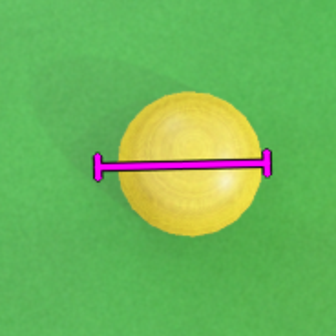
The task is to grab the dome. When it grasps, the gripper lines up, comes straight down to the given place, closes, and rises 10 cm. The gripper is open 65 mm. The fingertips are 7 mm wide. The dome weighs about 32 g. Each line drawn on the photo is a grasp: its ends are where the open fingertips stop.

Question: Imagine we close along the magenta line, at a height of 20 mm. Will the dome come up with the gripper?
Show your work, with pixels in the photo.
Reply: Open fingertips: (97, 167) and (267, 163)
Way in: clear.
The fingers overlap it by 10 mm from their tips.
They meet a corner or a slope.
That's too steep for friction to hold.
Answer: No
